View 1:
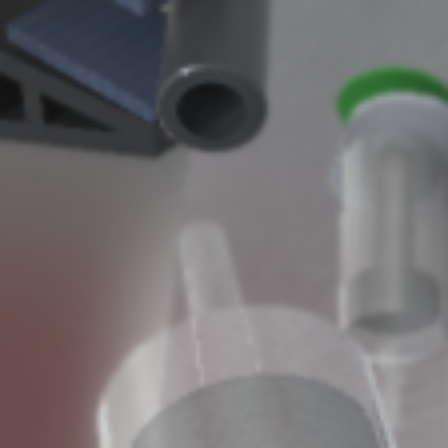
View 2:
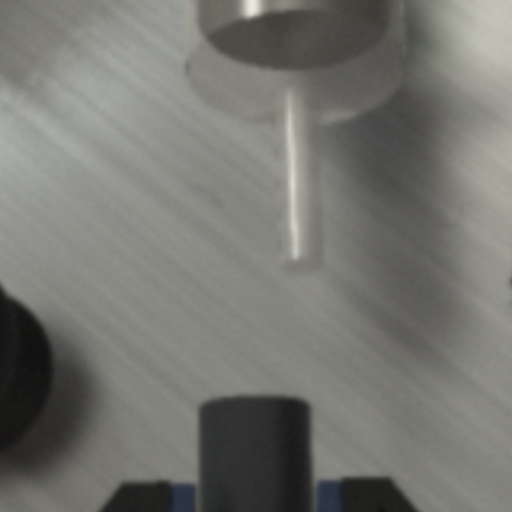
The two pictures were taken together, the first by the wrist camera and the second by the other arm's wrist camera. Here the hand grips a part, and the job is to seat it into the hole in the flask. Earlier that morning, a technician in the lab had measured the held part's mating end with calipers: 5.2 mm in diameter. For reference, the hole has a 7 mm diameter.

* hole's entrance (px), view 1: [211, 111]
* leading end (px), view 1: [200, 238]
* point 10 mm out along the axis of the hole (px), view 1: [206, 175]
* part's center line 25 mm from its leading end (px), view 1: [242, 429]
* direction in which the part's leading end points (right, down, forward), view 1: [-0.19, -0.62, 0.76]
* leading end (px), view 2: [302, 266]
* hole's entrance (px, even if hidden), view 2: [254, 402]
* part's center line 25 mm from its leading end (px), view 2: [295, 53]
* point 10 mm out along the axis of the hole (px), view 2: [253, 301]
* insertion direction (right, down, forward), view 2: [0.02, 0.95, -0.32]
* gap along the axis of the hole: 13.3 mm
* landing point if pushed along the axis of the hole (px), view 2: [305, 401]
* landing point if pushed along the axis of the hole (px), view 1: [208, 151]
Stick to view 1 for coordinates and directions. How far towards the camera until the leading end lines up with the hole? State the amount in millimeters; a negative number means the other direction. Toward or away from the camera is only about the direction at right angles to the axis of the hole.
4.9
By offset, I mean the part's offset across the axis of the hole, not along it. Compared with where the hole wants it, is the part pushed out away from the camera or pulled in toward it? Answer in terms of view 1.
Pushed out
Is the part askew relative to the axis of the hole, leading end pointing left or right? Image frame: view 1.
left
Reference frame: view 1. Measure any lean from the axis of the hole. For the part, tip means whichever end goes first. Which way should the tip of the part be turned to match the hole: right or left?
Right
